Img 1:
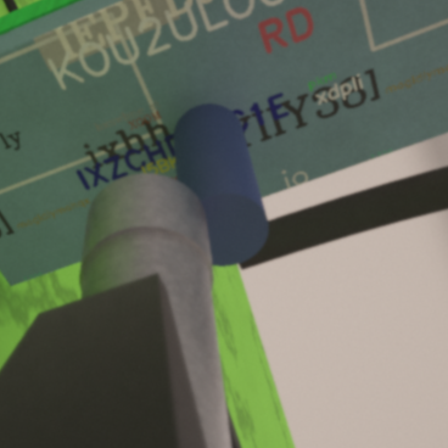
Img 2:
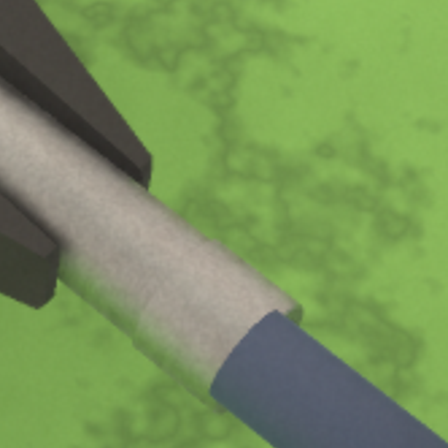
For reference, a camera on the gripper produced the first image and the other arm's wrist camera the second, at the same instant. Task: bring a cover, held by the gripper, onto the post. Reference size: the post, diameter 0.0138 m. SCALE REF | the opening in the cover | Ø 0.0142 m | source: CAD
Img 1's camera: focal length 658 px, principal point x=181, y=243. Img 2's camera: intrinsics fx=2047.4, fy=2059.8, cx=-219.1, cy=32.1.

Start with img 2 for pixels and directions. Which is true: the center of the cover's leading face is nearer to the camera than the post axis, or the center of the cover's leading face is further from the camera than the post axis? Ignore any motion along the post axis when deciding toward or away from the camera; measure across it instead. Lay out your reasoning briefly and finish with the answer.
Img 2: leading end at x=260, y=361, post at x=244, y=353
Img 1: leading end at x=146, y=224, post at x=224, y=231
Let g be the gap along the axis, d the offset away from img 2's camera, and s the offset downward in img 2
s ≈ -0.5 mm
In img 2 it looks -2.3 mm out along the axis: 0.98 g - 0.2 d = -2.3
In img 1 it looks -11.7 mm across the axis (right is positive): -0.96 d - 0.27 s = -11.7
Solving: g = 0.2 mm, d = 12.3 mm
Answer: Further
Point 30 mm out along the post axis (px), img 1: x=249, y=371
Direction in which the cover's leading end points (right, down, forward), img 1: [-0.04, -0.57, 0.82]
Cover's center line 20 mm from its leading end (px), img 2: x=143, y=267
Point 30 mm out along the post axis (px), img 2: x=65, y=210
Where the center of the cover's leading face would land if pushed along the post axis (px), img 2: x=261, y=361
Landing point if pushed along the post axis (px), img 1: x=146, y=224
